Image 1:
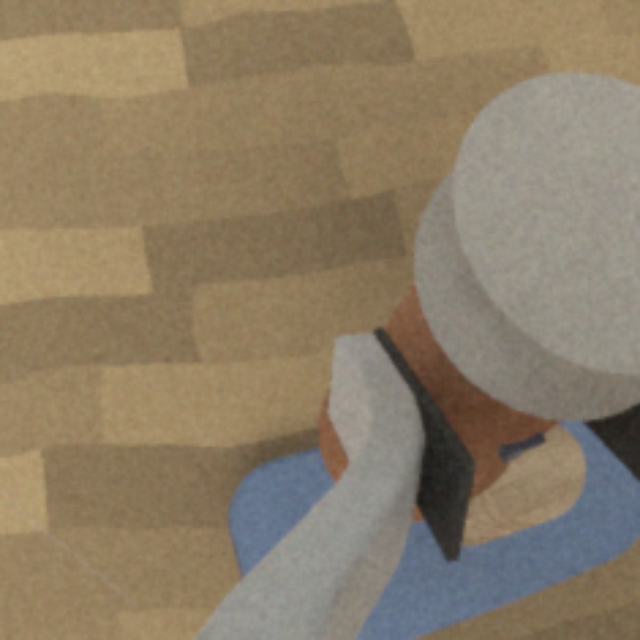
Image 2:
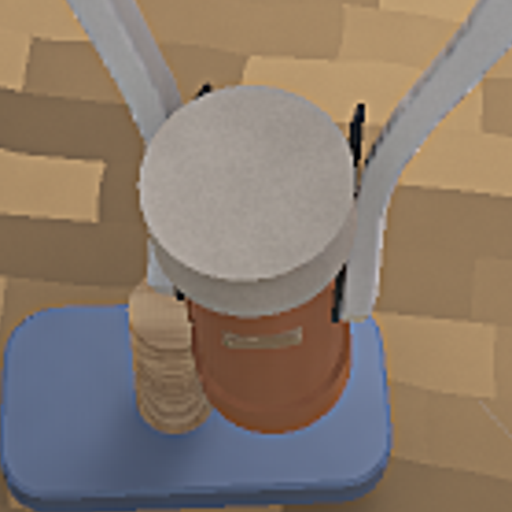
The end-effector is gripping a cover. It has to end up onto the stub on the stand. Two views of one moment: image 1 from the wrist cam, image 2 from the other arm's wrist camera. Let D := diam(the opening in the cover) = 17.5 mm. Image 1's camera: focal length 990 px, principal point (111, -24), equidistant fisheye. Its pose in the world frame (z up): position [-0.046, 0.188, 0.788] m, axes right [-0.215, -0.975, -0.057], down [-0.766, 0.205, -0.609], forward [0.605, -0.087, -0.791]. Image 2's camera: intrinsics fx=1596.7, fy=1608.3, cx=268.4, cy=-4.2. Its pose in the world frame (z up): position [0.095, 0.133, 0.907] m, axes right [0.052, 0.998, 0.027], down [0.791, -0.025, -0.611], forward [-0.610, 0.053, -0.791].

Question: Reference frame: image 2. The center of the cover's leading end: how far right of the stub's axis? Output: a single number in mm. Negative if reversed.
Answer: 18.6

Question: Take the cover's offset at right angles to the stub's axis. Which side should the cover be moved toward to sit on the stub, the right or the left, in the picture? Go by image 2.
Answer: left

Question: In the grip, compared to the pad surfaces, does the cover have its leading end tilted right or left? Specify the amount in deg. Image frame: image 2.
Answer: 0.5° right

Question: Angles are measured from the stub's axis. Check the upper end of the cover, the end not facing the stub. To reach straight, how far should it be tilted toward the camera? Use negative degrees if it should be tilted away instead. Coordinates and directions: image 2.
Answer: -3.4°

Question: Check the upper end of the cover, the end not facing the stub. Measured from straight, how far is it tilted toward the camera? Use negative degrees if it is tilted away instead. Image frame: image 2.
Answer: 3.4°

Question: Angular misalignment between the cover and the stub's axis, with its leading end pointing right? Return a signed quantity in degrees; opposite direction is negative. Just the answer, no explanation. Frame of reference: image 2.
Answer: 5.0

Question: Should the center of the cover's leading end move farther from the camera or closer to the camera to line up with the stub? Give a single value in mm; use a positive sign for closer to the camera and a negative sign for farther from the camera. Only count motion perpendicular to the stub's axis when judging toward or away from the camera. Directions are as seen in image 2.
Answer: -11.4

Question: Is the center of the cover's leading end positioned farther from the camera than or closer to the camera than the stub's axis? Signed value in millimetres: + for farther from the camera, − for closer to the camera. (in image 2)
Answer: -11.4

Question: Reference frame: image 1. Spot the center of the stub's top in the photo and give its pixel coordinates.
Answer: (537, 470)

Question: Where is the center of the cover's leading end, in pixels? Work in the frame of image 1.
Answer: (409, 431)

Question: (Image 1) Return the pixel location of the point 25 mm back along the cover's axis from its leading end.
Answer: (464, 376)

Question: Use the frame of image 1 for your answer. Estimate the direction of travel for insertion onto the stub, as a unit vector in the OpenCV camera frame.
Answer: [0.06, 0.61, 0.79]

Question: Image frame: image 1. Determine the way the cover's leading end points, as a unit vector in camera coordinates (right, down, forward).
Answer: [-0.02, 0.67, 0.74]

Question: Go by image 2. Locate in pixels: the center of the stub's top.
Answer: (171, 308)

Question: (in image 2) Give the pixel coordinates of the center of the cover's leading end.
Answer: (274, 358)

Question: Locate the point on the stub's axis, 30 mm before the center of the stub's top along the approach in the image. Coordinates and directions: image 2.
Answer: (168, 226)

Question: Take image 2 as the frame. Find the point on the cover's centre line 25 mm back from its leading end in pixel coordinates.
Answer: (265, 301)

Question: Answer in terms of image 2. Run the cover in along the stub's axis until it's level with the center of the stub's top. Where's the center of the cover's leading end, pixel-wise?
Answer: (273, 366)

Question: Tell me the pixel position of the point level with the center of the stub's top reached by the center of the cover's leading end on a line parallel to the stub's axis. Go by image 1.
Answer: (404, 436)

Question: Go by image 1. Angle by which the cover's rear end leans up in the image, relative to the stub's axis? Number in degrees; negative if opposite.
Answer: 4.2

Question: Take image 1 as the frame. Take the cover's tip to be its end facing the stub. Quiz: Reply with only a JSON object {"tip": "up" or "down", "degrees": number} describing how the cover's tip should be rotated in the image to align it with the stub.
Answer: {"tip": "up", "degrees": 4.2}
